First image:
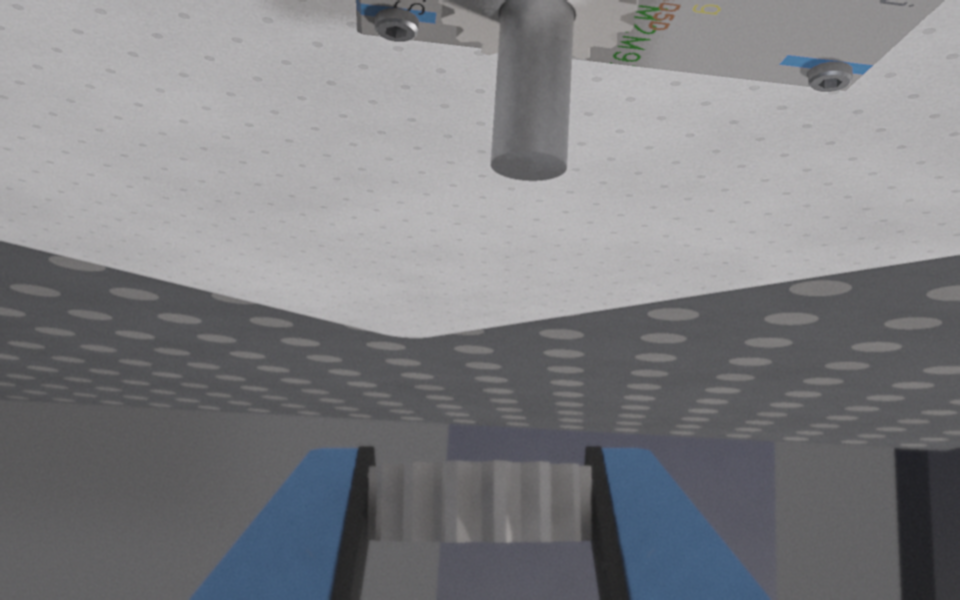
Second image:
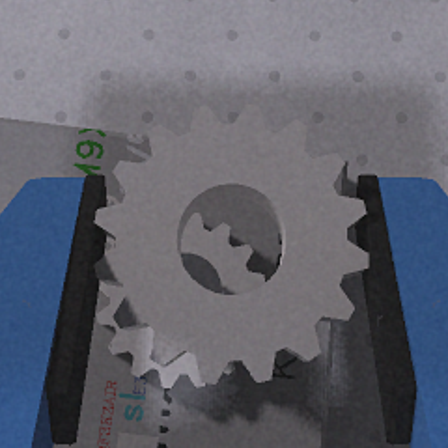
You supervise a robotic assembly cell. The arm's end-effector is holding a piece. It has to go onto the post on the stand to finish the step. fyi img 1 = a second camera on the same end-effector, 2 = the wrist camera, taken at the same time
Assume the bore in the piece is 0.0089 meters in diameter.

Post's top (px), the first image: (528, 166)
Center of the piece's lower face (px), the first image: (480, 467)
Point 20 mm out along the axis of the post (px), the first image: (518, 347)
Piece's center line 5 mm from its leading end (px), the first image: (480, 518)
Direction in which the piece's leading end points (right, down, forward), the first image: [0.00, -0.97, 0.24]
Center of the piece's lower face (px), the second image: (231, 247)
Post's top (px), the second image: (185, 290)
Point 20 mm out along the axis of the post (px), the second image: (190, 278)
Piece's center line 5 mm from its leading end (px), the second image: (231, 241)
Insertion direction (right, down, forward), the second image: [-0.07, 0.31, 0.95]
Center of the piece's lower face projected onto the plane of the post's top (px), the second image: (213, 274)
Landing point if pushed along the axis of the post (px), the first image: (499, 171)
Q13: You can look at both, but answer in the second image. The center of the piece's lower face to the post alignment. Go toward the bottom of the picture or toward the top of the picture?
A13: Down
